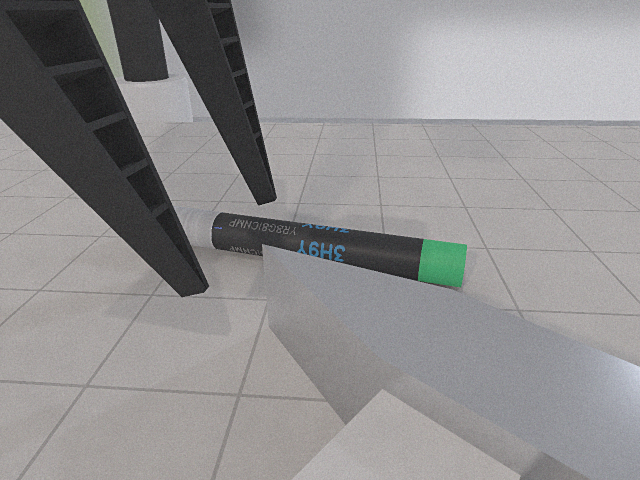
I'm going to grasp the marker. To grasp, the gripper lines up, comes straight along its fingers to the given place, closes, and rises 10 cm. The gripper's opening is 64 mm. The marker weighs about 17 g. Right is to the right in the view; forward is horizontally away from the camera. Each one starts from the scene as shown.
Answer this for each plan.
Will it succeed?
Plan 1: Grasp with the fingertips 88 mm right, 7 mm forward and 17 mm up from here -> No
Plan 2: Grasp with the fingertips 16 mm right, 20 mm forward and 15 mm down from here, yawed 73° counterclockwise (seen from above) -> No
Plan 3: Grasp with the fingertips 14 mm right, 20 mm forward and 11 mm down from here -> Yes
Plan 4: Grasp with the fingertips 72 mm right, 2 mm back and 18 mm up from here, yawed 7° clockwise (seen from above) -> No
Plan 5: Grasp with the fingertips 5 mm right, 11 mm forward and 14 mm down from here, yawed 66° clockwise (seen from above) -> No
